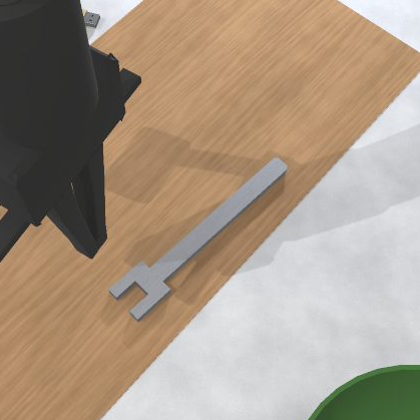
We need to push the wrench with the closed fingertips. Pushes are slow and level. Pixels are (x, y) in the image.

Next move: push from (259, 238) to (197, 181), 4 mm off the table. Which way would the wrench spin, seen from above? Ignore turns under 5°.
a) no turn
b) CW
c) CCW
c
